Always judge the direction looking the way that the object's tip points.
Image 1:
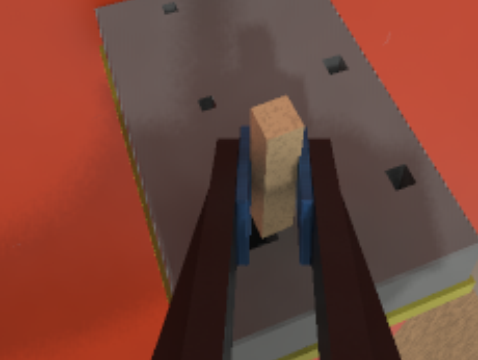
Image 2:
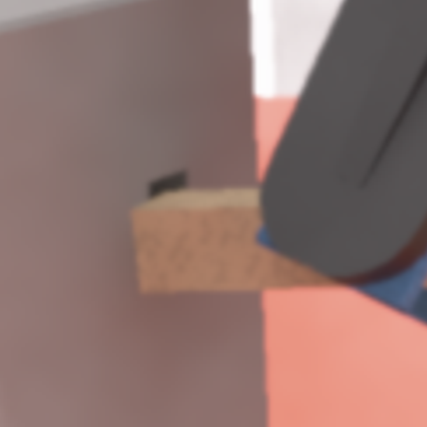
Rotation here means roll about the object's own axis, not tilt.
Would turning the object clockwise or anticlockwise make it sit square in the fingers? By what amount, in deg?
clockwise, 25 degrees

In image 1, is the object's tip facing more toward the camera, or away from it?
away

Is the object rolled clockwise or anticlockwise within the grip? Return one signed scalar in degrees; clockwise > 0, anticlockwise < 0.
-25
